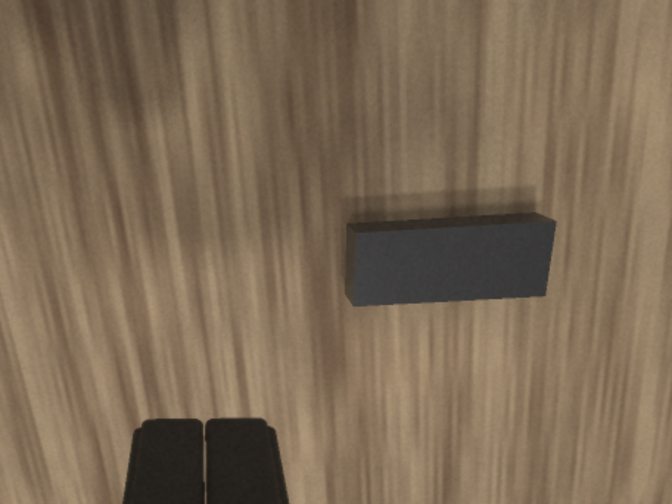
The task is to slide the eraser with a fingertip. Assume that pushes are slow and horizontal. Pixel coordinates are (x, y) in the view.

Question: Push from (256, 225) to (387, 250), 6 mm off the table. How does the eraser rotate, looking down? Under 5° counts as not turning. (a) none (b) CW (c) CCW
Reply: a
